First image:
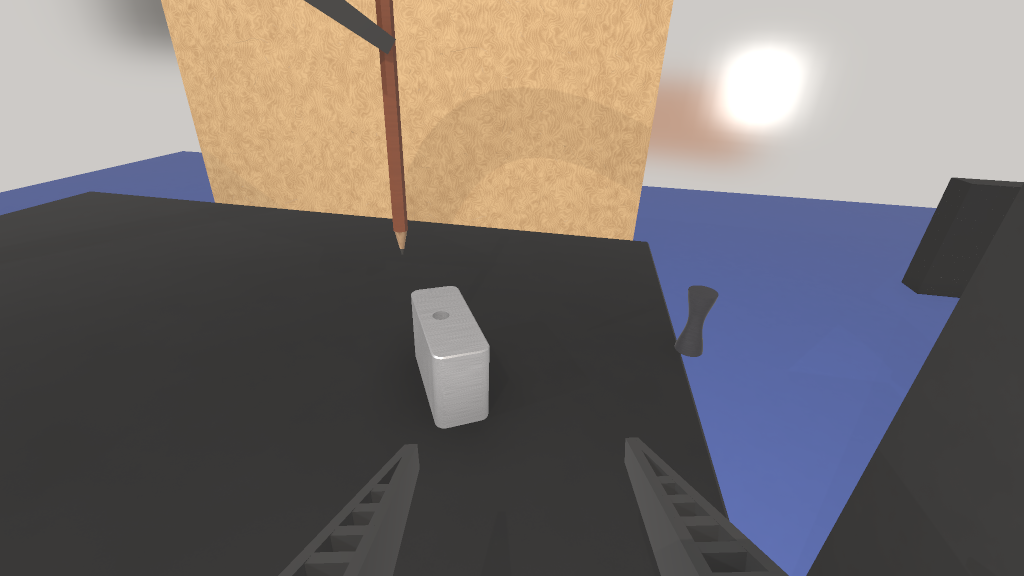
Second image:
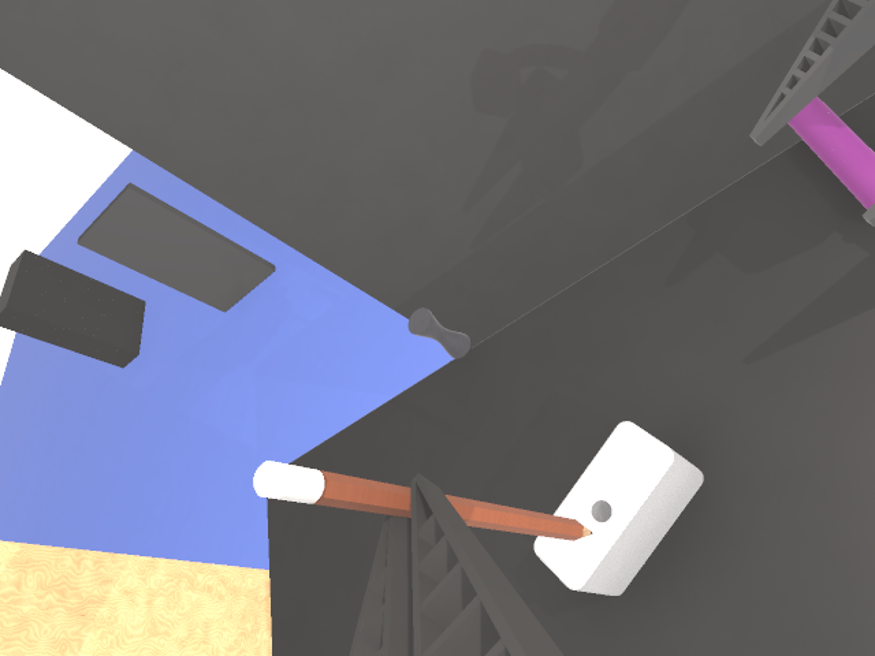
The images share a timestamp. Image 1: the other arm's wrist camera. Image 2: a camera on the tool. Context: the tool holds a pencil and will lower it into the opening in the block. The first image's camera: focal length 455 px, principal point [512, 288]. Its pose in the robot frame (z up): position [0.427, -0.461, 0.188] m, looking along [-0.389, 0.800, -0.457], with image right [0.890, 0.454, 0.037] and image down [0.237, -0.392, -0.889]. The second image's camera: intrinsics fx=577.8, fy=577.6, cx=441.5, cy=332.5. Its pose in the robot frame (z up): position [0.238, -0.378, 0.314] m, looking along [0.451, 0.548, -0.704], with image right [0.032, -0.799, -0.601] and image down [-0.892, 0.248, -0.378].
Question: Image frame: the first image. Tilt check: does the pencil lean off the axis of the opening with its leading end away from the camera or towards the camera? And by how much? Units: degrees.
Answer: towards, 5°
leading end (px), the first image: [402, 254]
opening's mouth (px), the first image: [440, 315]
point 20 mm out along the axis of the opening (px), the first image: [439, 285]
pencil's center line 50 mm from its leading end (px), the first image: [395, 160]
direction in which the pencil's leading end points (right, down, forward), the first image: [-0.02, 0.92, 0.38]
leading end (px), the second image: [592, 533]
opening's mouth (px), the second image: [601, 511]
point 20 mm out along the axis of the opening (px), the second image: [583, 504]
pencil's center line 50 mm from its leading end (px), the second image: [521, 521]
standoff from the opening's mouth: 40.2 mm
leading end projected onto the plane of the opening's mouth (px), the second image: [630, 545]
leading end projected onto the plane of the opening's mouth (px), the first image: [407, 317]
